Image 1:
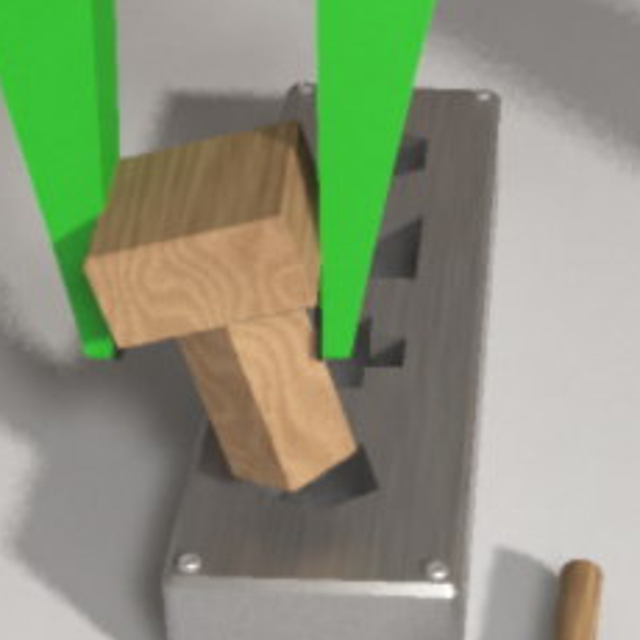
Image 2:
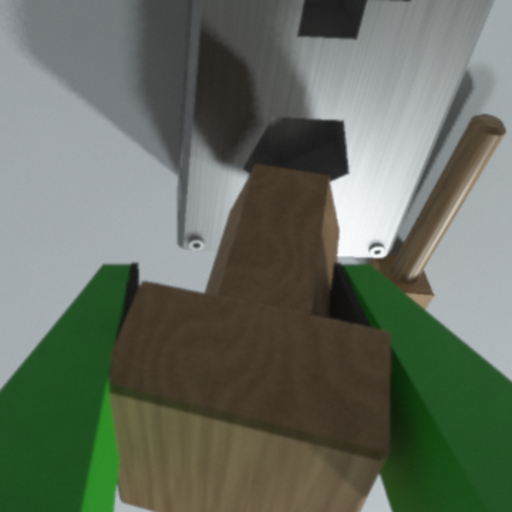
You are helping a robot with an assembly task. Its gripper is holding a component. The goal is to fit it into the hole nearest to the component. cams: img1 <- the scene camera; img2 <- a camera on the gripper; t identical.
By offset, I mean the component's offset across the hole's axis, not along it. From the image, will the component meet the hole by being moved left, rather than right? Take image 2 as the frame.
No

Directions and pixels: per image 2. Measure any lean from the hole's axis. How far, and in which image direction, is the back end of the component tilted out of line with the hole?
14° to the left

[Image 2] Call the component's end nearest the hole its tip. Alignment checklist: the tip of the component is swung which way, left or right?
right

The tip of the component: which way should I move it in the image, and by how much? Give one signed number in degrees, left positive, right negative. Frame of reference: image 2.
14°

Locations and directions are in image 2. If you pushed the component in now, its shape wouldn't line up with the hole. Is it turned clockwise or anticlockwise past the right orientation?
It's turned anticlockwise past it.

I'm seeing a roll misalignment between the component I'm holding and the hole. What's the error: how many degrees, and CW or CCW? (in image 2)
3° CCW

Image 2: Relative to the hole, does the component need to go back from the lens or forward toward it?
Forward toward the lens, 4.9 mm.

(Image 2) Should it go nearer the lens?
Yes

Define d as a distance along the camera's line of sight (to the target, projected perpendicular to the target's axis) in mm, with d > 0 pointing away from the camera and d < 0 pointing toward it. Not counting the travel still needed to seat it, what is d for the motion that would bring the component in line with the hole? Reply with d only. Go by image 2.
-4.9

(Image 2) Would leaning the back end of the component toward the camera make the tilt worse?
Yes

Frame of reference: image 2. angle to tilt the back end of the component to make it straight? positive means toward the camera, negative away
-5°
